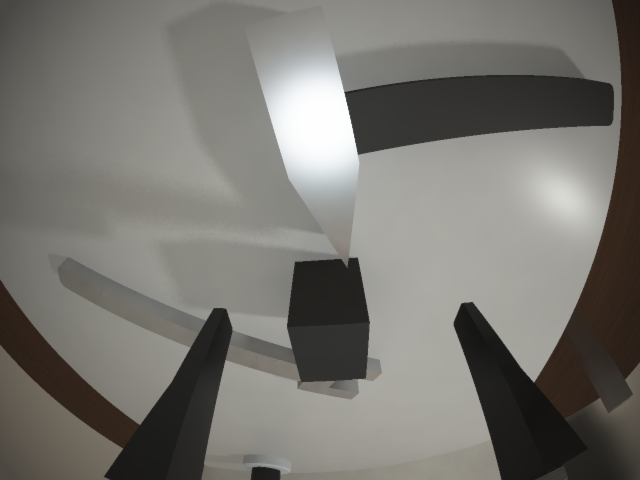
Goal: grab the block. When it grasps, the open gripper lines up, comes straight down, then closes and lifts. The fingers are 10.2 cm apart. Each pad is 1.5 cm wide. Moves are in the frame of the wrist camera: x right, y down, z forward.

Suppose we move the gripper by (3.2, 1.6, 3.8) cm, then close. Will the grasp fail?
Yes
